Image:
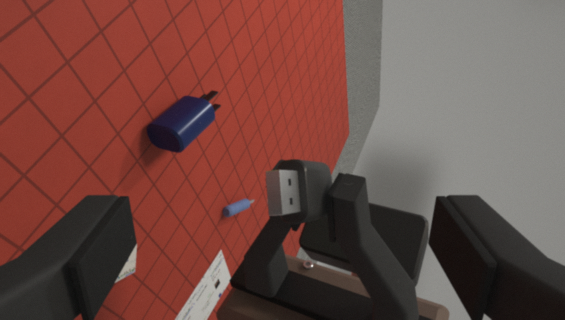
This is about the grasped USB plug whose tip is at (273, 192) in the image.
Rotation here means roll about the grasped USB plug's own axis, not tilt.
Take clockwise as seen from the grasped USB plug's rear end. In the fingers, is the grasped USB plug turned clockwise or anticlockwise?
clockwise
